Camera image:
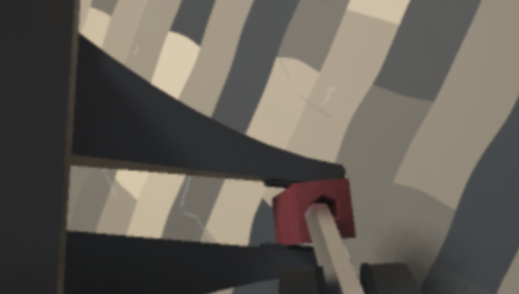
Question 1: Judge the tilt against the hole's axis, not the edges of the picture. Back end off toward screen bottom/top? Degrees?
Toward screen bottom, 20.8°
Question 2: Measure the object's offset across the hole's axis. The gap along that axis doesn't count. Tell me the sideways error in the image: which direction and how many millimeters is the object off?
Left, 1.5 mm
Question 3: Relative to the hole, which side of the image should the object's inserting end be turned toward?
Left
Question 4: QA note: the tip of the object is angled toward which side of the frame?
Right
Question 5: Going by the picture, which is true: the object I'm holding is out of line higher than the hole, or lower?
lower
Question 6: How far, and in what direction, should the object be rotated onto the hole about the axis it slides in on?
20.9 degrees clockwise
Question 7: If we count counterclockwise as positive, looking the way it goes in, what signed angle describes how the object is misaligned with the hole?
20.9°
